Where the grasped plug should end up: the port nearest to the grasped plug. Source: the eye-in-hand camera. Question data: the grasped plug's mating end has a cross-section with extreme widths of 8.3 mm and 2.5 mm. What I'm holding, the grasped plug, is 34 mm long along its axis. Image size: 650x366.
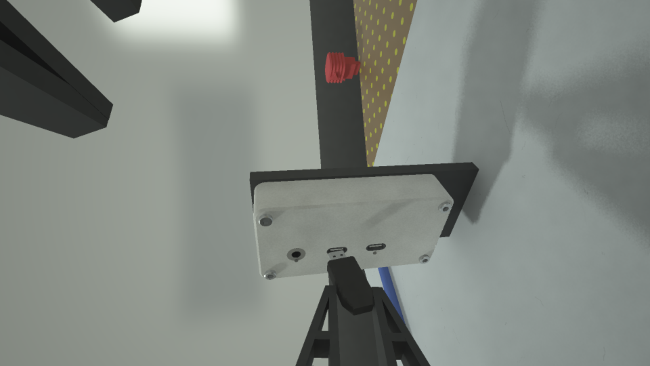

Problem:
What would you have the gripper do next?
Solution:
Tilt the grasped plug's rear end 9 deg left and 6 deg to the far side, pivoting on its leading end. Move the grasped plug 1.0 mm right and 3.9 mm to the far side. Then slide it straight in.
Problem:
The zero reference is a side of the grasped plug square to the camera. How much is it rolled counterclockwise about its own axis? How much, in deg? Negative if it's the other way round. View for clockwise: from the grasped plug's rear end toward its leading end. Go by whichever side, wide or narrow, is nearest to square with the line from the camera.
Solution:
-23
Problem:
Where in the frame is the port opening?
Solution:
(337, 250)
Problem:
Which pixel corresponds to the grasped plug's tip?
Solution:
(335, 253)
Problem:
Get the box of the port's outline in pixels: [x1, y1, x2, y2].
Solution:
[328, 248, 345, 253]
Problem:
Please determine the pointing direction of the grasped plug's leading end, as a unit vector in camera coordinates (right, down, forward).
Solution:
[-0.30, -0.47, 0.83]
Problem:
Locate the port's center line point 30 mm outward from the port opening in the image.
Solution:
(350, 304)
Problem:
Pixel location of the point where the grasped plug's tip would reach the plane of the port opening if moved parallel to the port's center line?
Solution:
(333, 246)
